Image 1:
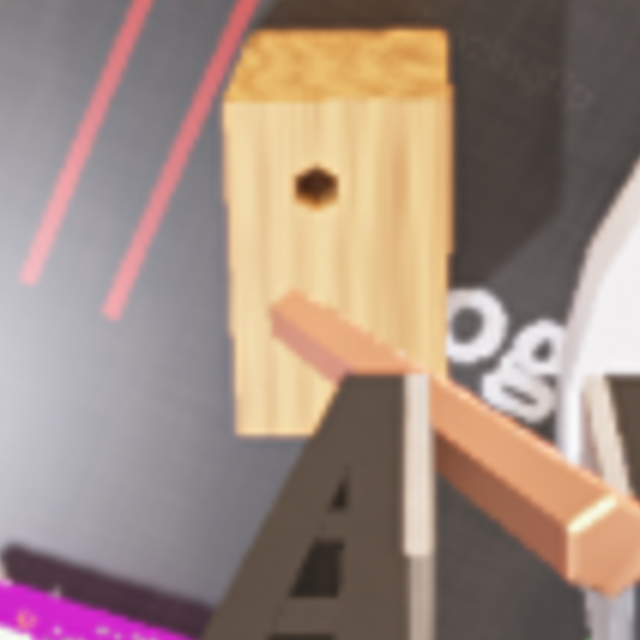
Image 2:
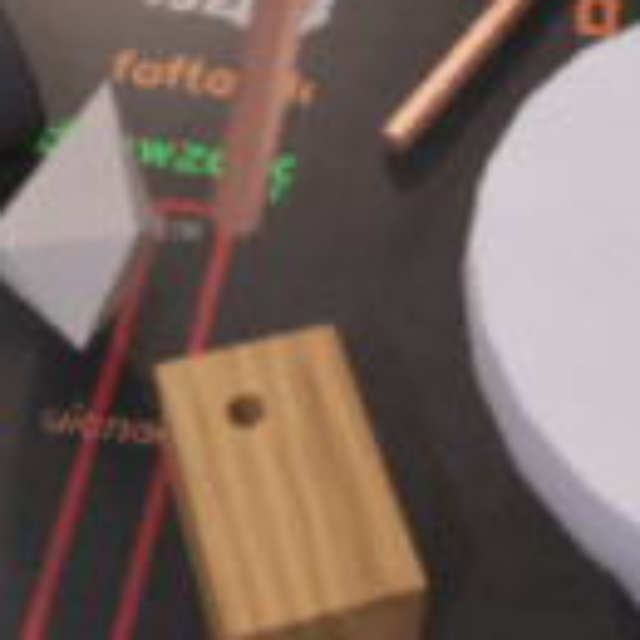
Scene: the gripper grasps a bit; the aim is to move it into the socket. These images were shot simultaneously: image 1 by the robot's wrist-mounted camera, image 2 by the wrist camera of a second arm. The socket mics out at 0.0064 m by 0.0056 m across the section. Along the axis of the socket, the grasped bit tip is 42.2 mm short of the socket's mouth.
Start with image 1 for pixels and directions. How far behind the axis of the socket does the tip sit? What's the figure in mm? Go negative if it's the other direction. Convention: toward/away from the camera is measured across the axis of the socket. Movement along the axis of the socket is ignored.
-0.7
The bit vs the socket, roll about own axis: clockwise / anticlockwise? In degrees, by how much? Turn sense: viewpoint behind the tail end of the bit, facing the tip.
Can't tell exactly from this view: probably between 26° clockwise and 4° anticlockwise. I'd look again from closer, or from another side.
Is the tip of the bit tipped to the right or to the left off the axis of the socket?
Left
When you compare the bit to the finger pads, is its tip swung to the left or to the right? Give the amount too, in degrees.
Left, 16°
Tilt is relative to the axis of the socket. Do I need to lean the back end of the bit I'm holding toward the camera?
No.
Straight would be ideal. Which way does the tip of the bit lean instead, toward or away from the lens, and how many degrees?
Away from the lens, 16°
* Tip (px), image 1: [295, 317]
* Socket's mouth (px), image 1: [316, 188]
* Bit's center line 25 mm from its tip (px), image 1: [355, 360]
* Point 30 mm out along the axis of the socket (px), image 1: [302, 279]
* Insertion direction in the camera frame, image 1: [0.00, -0.49, 0.87]
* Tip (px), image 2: [233, 224]
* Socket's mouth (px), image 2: [246, 410]
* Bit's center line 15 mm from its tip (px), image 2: [254, 121]
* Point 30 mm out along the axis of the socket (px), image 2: [238, 287]
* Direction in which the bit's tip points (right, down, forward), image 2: [-0.23, 0.81, 0.54]
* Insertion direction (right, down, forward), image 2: [-0.05, 0.62, 0.79]
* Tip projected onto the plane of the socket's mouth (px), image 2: [245, 406]
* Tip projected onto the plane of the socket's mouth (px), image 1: [316, 183]
